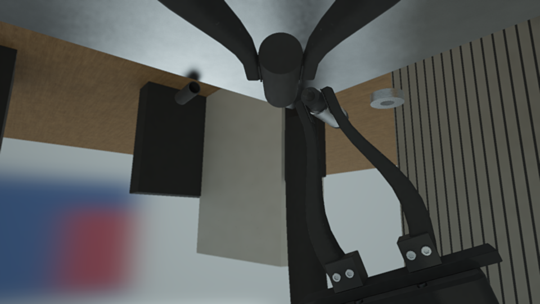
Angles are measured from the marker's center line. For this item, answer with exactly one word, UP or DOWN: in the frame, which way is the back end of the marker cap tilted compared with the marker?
UP

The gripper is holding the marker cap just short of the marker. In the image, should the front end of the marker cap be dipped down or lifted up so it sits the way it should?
up

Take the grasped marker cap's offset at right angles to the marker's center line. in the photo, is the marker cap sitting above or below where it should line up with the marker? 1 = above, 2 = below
2

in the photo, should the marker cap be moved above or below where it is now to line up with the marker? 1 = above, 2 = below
1

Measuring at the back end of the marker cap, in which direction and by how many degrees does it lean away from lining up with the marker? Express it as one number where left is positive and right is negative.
-21°

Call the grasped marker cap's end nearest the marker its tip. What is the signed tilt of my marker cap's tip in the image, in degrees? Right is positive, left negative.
-21°

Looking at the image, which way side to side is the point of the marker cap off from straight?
Left

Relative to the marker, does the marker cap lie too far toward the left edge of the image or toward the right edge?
It lies too far toward the left edge.

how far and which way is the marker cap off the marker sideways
4 mm left

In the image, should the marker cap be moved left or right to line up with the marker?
Right
